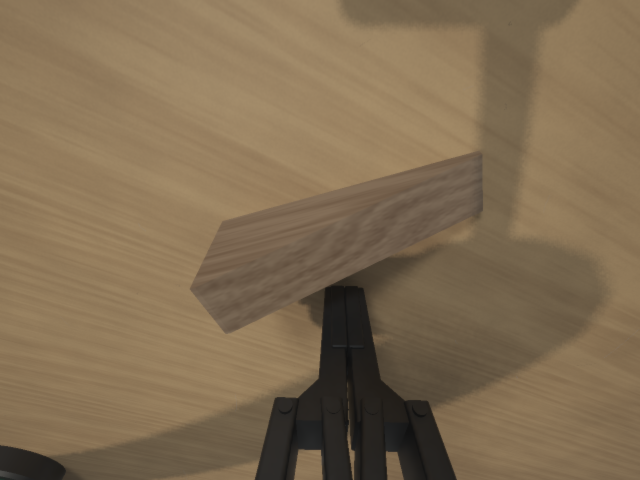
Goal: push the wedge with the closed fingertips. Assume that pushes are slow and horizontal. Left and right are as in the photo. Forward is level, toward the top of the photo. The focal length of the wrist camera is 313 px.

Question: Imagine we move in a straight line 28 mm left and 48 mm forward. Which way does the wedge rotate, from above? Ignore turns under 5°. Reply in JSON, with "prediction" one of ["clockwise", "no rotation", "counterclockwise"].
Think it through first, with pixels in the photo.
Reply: The push goes from [343, 304] to [275, 220].
In the photo, it goes mostly up.
The center of mass is at [312, 242]. Projected to the push's height, it's at [313, 230].
The push's line passes left of the center of mass.
Pushing up, left of the center of mass, turns it clockwise.
Answer: {"prediction": "clockwise"}

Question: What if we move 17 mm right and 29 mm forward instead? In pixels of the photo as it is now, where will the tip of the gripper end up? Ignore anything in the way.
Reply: [387, 258]

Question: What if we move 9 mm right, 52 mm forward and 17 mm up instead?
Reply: [379, 239]
